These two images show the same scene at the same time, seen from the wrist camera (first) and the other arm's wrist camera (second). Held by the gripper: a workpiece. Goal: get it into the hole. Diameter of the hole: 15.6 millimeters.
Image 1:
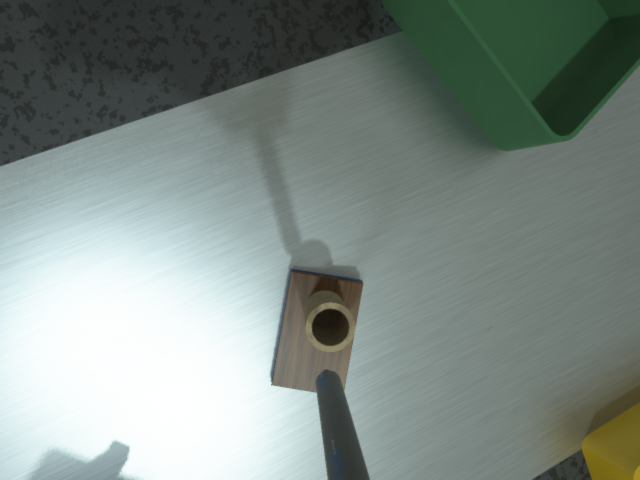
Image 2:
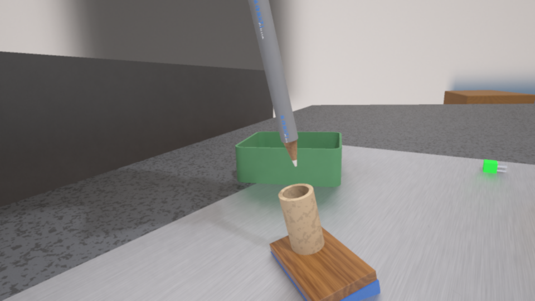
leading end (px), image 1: [325, 369]
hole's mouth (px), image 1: [330, 327]
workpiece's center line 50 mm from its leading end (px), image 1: [337, 428]
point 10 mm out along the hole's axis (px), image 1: [332, 333]
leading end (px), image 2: [295, 166]
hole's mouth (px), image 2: [295, 191]
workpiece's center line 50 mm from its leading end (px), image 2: [273, 69]
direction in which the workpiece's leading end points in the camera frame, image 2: [0.24, 0.92, 0.30]
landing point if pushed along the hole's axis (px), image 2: [303, 199]
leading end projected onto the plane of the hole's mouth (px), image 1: [322, 354]

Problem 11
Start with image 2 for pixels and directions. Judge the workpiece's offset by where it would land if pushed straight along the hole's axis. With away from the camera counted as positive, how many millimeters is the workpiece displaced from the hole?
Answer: -11 mm

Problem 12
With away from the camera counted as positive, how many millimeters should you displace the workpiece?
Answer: 11 mm

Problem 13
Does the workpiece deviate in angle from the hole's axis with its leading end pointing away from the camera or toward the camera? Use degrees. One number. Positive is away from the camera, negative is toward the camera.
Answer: 0
